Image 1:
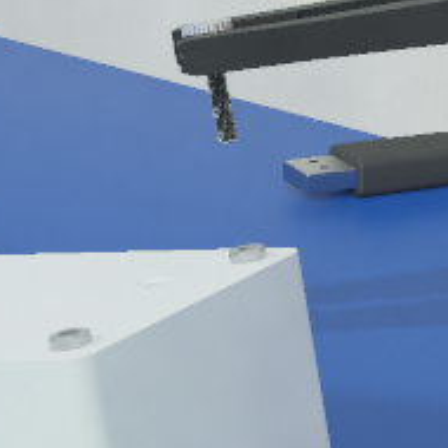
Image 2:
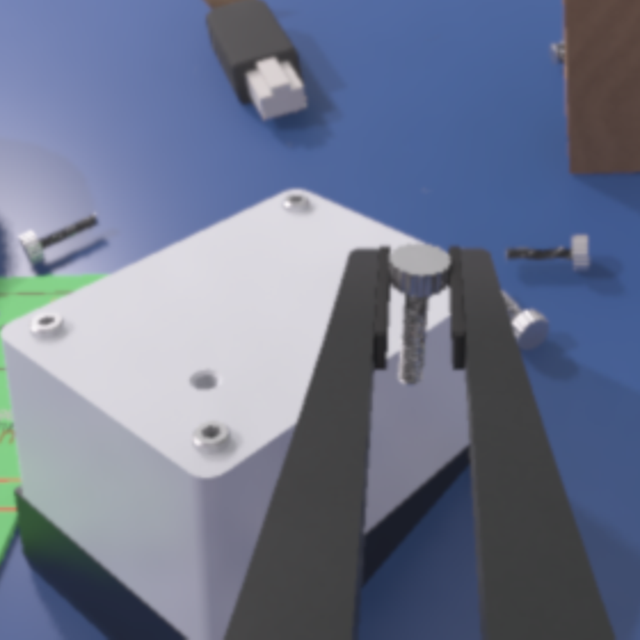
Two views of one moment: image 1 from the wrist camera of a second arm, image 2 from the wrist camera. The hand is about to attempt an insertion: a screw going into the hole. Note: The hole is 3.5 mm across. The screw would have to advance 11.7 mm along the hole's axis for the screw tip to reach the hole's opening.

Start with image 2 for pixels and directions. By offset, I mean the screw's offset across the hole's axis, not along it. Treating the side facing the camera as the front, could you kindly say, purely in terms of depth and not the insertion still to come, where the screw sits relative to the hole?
In front of it
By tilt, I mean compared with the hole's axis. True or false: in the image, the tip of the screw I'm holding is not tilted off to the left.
False
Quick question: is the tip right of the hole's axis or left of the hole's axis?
right
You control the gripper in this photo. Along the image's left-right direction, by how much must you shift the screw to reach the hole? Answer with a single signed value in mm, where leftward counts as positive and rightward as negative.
+26.3 mm
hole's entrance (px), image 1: (154, 281)
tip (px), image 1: (228, 141)
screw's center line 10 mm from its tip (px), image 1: (215, 71)
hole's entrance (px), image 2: (205, 379)
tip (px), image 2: (410, 378)
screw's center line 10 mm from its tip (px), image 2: (416, 308)
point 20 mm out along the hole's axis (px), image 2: (199, 253)
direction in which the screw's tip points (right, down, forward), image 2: [-0.07, 0.93, 0.37]
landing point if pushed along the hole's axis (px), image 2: (407, 454)
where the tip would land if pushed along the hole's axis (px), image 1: (242, 222)
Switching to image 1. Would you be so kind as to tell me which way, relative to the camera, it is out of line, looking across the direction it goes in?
Away from the camera
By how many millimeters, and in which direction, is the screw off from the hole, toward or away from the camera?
28.4 mm away from the camera
